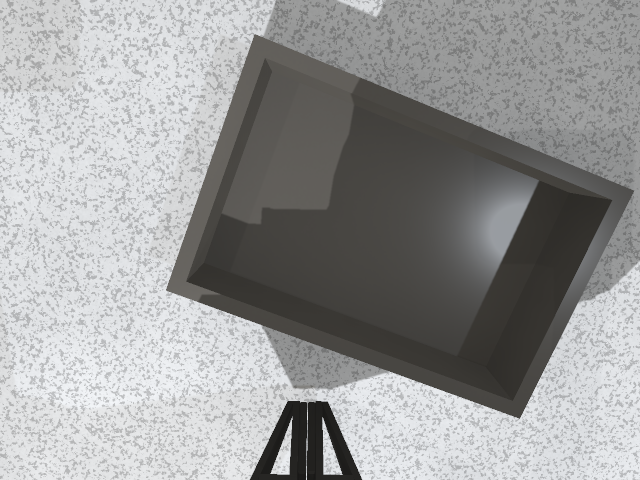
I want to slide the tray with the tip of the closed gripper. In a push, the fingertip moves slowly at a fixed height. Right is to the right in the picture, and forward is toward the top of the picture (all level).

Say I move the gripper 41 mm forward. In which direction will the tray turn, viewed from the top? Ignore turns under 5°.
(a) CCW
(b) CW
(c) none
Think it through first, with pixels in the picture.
The push goes from (307, 406) to (308, 274).
In the picture, it goes mostly up.
The center of mass is at (388, 230).
The push's line passes left of the center of mass.
Pushing up, left of the center of mass, turns it clockwise.
Answer: b

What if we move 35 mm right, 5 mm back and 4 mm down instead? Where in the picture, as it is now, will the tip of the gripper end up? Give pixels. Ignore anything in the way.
(421, 415)
